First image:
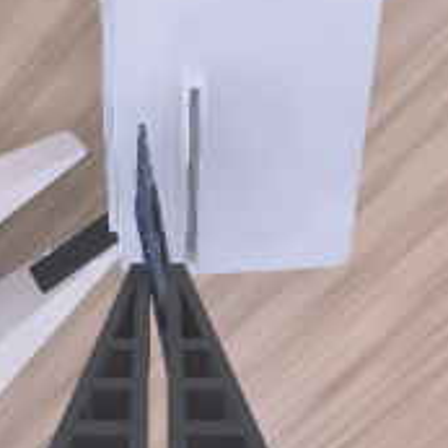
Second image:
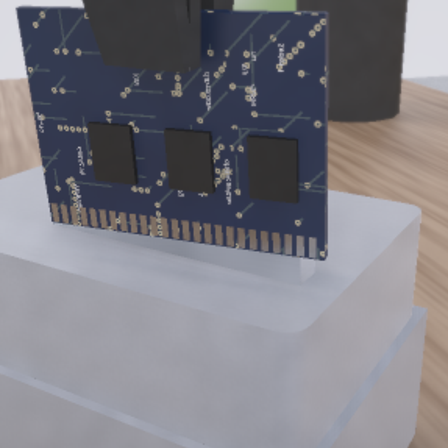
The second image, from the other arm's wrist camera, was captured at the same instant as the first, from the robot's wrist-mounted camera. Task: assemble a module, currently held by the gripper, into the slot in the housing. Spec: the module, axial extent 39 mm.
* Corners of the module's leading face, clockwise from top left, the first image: [138, 126], [145, 125], [174, 285], [168, 286]
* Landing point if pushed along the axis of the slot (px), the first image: [157, 209]
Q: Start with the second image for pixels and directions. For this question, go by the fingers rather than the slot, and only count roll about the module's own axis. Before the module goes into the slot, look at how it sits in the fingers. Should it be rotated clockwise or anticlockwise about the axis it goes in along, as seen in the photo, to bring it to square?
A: It should be rotated clockwise.
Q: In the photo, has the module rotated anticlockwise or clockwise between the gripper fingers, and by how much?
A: It has rotated 9° anticlockwise between the fingers.
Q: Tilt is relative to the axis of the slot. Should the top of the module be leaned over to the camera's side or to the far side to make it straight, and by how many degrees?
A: To the far side, 5 degrees.
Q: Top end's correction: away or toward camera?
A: away
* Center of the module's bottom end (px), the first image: [157, 210]
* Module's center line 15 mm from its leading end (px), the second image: [173, 156]
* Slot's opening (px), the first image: [193, 180]
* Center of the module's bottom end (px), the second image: [180, 238]
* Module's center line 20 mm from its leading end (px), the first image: [157, 258]
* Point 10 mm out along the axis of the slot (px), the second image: [171, 165]
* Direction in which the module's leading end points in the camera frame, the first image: [0.00, -0.46, 0.89]
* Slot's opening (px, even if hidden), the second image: [173, 216]
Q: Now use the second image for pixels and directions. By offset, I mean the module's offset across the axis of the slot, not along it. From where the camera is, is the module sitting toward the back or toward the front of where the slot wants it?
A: front
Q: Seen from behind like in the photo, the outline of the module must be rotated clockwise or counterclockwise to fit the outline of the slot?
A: clockwise
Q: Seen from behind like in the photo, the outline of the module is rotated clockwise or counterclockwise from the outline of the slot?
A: counterclockwise
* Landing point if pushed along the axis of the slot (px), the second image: [180, 241]
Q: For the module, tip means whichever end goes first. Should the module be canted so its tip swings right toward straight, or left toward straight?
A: Left
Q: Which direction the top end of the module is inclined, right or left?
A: It is inclined to the left.
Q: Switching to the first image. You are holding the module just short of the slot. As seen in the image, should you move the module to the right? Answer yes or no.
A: Yes
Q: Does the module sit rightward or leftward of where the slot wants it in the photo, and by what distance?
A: Leftward, 10 mm
